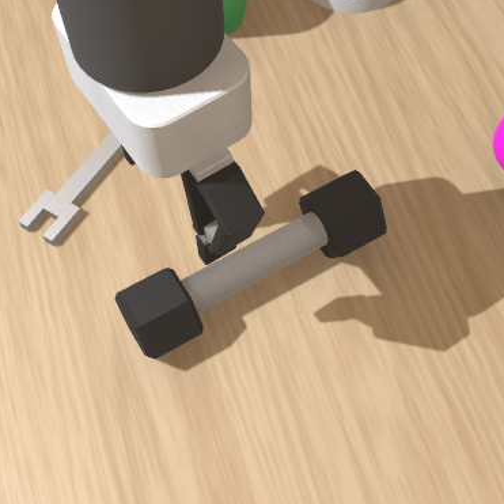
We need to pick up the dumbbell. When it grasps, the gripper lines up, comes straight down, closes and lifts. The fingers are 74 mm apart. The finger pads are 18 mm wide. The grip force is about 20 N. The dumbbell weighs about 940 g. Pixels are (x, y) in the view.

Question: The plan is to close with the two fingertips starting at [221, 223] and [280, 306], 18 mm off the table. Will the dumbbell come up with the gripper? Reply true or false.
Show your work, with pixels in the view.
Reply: Way in: clear.
The fingers overlap it by 18 mm from their tips.
Width at the pads: 23 mm
Once gripped, the pads press on it head-on.
Weight: about 940 g
Center of mass: [253, 262], 1 mm horizontally from the middle of where it's gripped
The pads can hold that.
Answer: true
